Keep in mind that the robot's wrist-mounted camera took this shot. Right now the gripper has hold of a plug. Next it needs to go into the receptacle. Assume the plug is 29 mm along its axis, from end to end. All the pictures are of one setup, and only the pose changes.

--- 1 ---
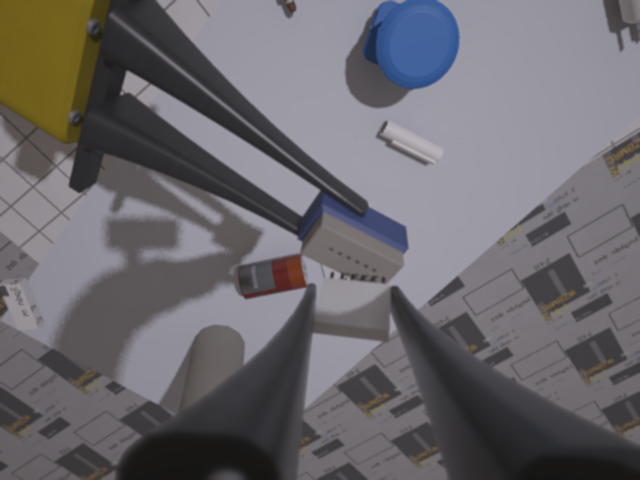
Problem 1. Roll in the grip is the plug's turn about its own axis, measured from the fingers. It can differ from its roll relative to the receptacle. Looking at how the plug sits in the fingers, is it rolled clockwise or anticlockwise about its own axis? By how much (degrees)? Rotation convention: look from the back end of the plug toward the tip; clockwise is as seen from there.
0.9° clockwise

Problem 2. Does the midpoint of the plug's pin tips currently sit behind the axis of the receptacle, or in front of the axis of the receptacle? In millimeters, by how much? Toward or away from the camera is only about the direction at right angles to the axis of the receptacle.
4 mm behind

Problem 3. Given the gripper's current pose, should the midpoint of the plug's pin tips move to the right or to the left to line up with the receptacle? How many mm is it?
2 mm left

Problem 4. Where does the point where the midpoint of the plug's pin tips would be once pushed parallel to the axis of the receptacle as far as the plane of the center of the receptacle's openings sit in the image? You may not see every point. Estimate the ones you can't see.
(358, 269)

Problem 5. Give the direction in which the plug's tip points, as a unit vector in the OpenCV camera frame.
[0.15, -0.49, 0.86]

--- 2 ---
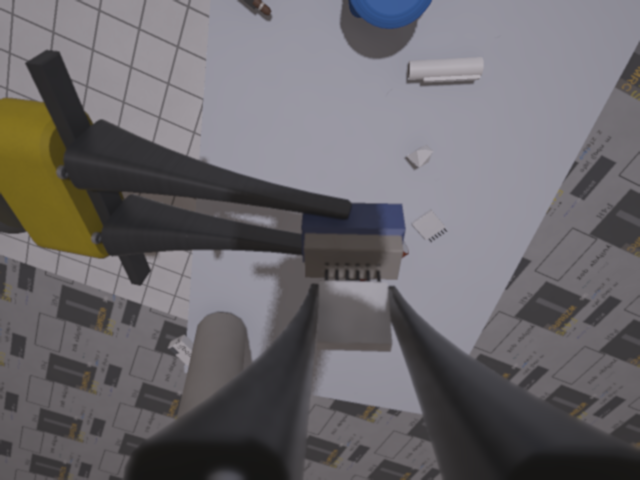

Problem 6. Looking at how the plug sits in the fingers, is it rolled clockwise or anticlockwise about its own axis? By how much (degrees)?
0.0°

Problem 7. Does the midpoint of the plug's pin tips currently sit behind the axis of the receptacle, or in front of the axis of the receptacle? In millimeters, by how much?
0 mm

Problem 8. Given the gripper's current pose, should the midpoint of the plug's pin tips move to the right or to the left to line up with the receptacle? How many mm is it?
0 mm

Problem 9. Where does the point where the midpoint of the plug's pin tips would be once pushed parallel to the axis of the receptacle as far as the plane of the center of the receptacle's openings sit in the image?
(352, 265)

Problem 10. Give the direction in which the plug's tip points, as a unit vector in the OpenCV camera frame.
[0.03, -0.71, 0.70]
